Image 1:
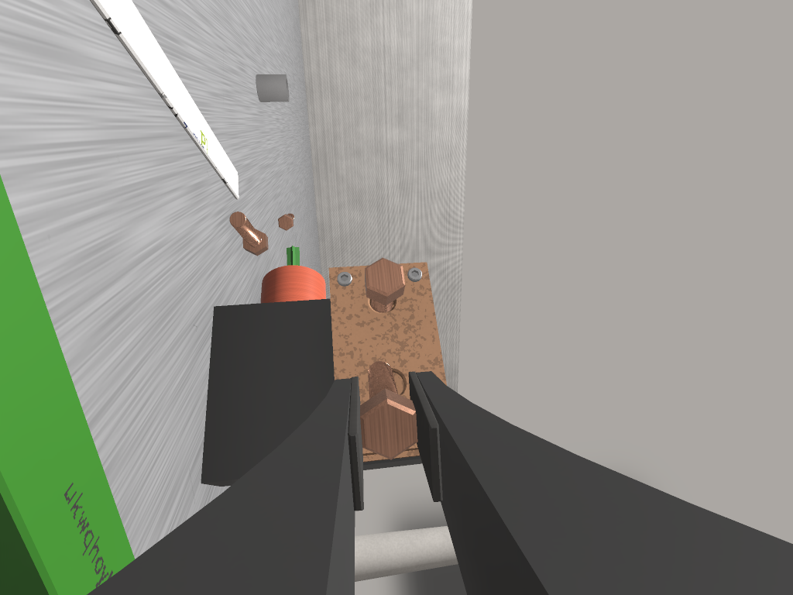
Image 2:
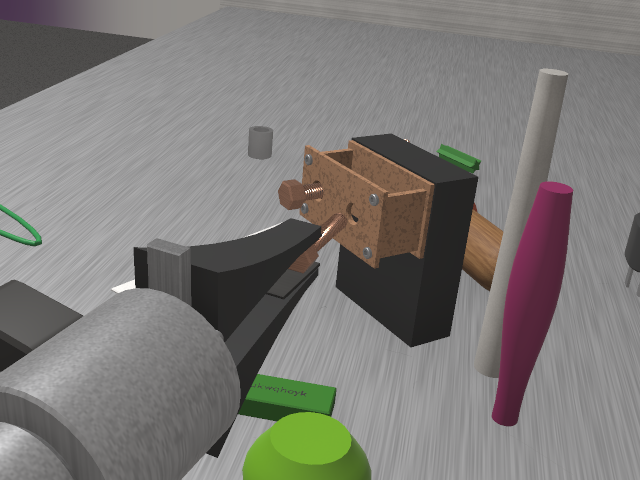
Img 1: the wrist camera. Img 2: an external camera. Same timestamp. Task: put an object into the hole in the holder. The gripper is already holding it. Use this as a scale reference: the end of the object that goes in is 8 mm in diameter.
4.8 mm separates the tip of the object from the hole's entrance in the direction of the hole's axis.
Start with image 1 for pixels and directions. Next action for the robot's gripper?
Tilt the object's back end 7 deg to the left and 32 deg further from the camera, pivoting on its tip. Move the object 4 mm to the right and 1 mm nearer to the camera. Then guide it straight in.
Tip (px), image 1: (380, 372)
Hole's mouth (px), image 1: (391, 383)
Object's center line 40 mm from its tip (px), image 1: (387, 421)
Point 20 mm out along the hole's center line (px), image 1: (395, 365)
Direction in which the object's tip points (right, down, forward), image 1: [-0.09, -0.11, 0.99]
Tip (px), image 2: (339, 220)
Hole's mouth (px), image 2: (352, 213)
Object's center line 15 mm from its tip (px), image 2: (326, 232)
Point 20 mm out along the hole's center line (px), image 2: (315, 220)
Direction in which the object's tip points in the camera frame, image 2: [0.43, -0.38, 0.82]
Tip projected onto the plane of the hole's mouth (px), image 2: (348, 218)
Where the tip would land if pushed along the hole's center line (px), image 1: (379, 376)
